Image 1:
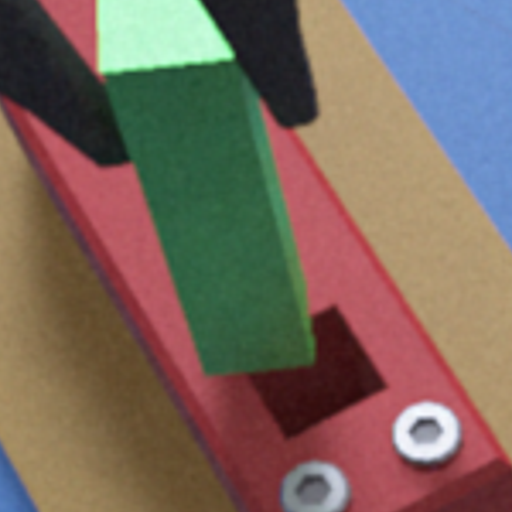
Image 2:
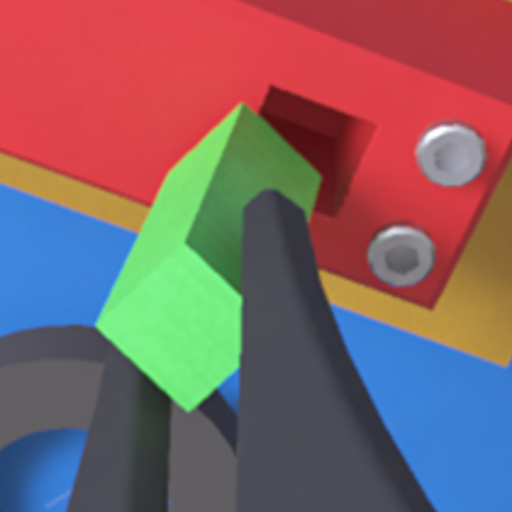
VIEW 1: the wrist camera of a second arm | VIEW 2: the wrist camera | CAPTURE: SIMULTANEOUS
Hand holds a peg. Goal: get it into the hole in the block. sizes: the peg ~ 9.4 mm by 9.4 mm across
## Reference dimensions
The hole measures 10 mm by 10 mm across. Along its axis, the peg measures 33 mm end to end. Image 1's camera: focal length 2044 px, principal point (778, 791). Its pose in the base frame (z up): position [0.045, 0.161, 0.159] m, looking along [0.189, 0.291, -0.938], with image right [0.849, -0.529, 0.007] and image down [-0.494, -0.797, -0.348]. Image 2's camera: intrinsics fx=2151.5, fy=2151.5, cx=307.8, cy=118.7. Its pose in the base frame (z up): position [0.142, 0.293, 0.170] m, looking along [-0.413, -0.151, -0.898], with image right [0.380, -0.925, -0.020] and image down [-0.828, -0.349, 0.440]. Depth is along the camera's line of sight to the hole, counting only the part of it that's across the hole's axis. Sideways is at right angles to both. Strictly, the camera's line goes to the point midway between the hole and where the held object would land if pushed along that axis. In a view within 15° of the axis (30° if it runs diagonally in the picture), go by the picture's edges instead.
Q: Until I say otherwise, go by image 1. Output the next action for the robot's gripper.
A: Swing the peg's back end 4° to the left and 8° nearer to the camera, pivoting on its tip. Twist it 22° anticlockwise, as seen from its back end. Move the peg 3.1 mm to the right and 3.9 mm nearer to the camera. Then push it straight in.

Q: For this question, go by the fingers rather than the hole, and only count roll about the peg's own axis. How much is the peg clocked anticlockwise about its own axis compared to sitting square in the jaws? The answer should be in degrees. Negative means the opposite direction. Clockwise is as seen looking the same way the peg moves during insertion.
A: 1

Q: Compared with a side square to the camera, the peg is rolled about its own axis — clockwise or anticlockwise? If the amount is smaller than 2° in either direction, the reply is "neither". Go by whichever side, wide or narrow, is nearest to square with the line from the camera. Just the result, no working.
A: Clockwise

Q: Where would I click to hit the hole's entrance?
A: (311, 371)

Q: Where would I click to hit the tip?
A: (256, 329)

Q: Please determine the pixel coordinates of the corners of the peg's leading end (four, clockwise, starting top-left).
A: (199, 296), (306, 283), (313, 363), (203, 377)

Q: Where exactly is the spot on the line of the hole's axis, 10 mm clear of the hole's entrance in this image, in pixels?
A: (286, 306)

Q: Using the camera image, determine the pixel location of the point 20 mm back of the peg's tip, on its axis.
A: (204, 154)

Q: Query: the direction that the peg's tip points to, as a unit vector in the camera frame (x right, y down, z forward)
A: [-0.02, 0.49, 0.87]

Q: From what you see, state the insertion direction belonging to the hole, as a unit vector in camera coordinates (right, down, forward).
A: [-0.01, 0.35, 0.94]

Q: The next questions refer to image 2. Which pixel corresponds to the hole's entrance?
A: (303, 153)

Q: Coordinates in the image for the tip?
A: (244, 174)

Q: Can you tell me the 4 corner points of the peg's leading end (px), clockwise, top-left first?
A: (169, 172), (243, 101), (321, 176), (246, 245)

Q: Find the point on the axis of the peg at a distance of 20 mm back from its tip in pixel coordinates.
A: (211, 261)

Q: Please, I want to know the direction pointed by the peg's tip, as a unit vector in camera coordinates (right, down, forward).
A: [0.10, -0.31, 0.94]

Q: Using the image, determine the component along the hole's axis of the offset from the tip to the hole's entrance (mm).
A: 2.8

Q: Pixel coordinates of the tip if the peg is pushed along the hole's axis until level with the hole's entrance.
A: (246, 159)

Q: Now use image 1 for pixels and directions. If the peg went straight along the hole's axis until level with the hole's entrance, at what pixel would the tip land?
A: (263, 347)
